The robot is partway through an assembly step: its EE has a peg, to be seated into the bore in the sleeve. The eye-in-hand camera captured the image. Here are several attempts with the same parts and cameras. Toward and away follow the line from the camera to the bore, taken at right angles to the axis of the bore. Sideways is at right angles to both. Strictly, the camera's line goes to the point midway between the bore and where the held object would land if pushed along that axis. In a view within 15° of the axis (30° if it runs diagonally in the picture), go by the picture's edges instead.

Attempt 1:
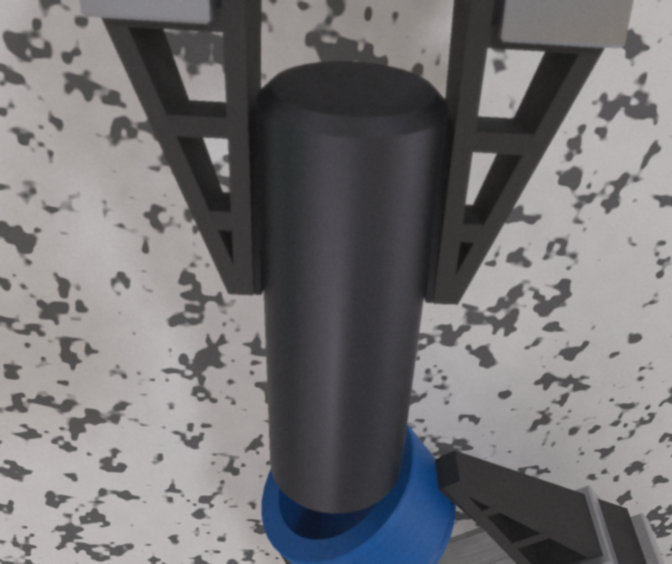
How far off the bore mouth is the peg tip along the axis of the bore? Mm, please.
9 mm

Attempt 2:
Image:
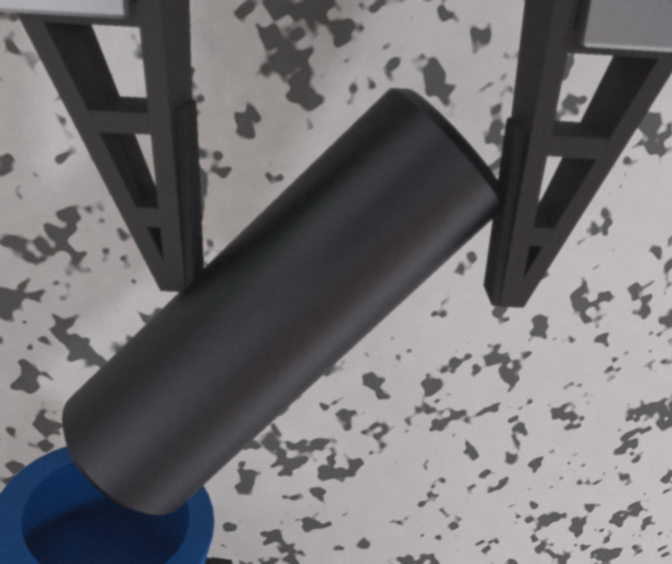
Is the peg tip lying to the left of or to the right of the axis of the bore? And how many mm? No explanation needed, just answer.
0 mm
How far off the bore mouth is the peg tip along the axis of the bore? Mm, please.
16 mm

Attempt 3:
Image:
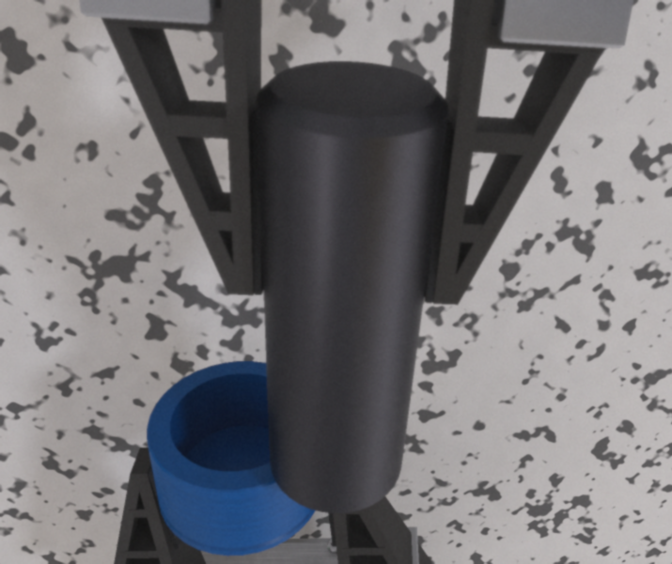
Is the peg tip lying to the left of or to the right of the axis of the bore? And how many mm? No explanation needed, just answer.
right, 21 mm
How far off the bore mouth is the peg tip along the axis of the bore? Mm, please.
2 mm

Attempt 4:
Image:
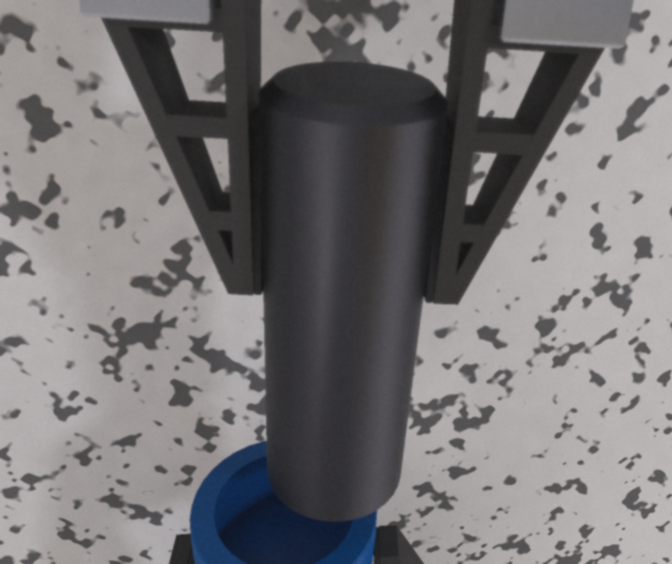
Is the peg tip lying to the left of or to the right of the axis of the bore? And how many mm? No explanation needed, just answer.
right, 10 mm
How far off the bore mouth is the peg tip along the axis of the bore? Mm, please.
11 mm

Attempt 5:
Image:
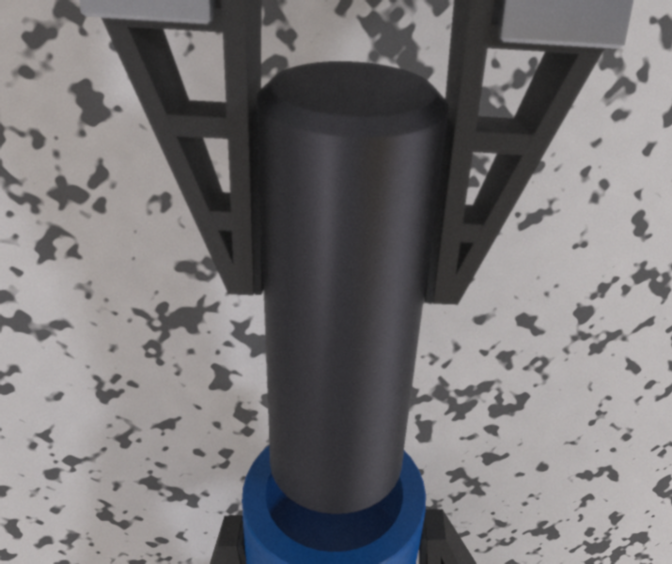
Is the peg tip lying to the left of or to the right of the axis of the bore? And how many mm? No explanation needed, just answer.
0 mm
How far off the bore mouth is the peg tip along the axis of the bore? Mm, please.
9 mm

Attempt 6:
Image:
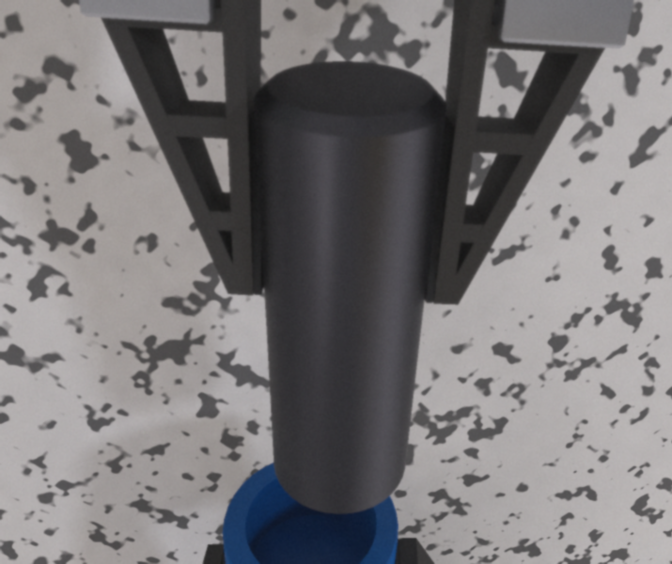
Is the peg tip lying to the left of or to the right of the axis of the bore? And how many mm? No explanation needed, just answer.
right, 6 mm
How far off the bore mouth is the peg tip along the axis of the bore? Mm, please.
21 mm

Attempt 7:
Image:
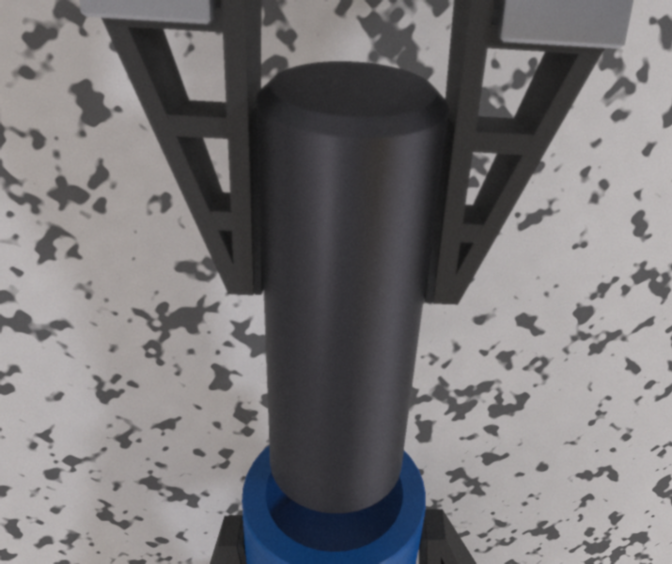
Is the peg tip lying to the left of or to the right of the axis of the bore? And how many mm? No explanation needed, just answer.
0 mm
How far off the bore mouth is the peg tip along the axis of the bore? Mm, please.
9 mm

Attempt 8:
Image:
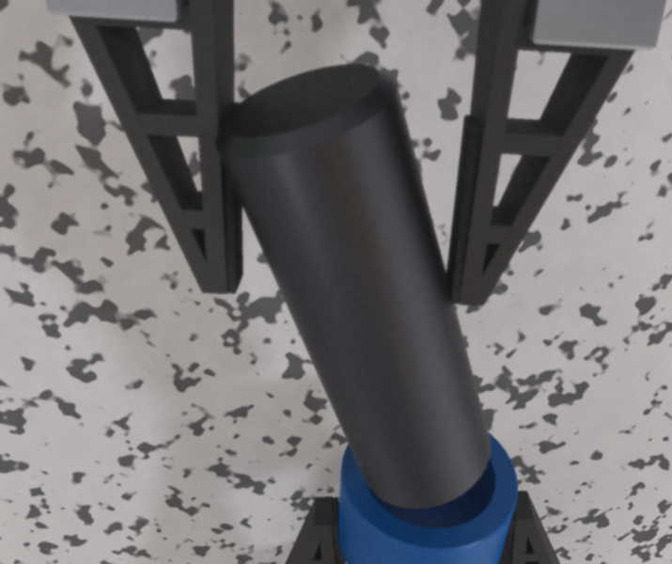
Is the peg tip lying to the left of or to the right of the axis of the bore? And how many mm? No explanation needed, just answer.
left, 1 mm
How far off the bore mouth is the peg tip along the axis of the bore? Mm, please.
11 mm
